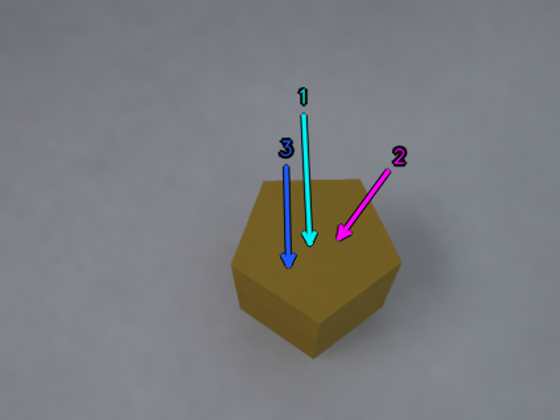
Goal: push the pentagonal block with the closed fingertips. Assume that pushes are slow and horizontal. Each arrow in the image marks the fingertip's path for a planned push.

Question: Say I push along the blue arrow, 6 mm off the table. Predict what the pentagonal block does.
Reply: It slides, and turns counterclockwise by about 25° (seen from above).
